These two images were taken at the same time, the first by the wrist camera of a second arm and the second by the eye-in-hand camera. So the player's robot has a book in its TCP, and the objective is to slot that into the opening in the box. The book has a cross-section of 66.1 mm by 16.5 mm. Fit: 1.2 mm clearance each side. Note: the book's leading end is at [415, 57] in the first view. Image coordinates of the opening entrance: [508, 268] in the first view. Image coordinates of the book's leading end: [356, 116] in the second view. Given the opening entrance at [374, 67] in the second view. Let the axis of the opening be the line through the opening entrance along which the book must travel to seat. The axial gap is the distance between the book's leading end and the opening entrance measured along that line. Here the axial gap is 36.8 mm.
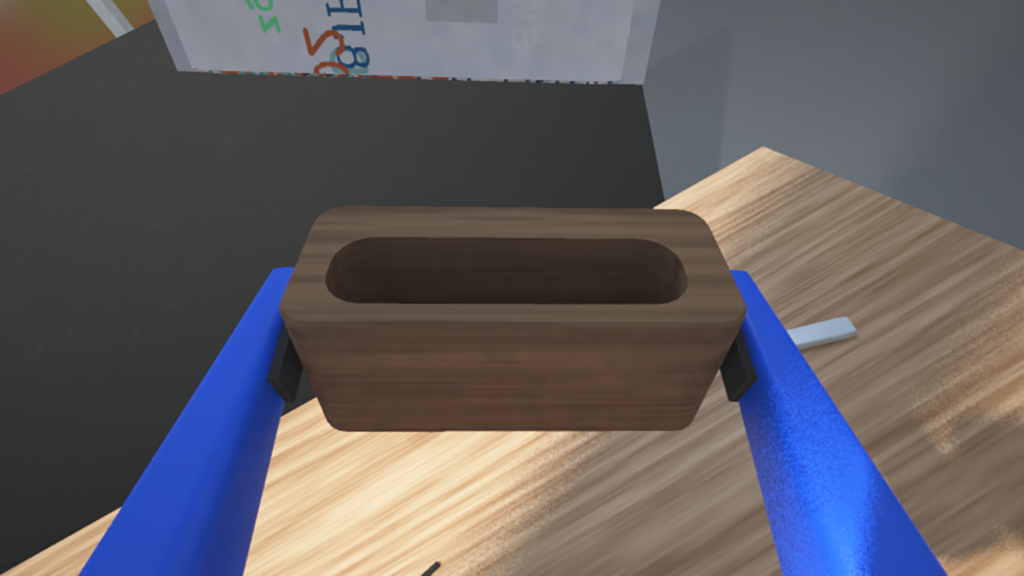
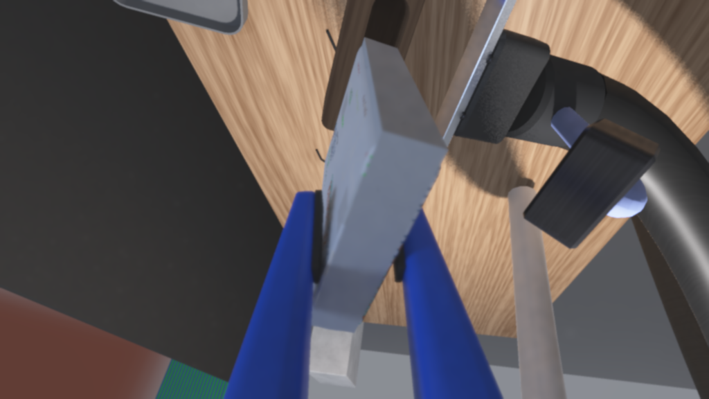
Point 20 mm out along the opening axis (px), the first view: [510, 178]
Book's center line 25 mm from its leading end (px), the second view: [358, 140]
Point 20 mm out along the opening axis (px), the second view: [376, 78]
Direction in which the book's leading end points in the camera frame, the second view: [-0.02, -0.58, 0.81]
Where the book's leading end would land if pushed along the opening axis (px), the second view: [355, 90]
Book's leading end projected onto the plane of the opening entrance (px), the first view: [435, 247]
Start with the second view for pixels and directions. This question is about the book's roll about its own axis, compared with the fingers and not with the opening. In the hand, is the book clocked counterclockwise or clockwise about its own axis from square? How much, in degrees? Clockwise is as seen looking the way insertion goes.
17 deg clockwise
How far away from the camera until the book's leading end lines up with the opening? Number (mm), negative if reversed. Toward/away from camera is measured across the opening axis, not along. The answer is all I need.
-10.7
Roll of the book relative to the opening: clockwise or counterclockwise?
Clockwise
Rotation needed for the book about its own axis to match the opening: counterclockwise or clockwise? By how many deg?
2 deg counterclockwise
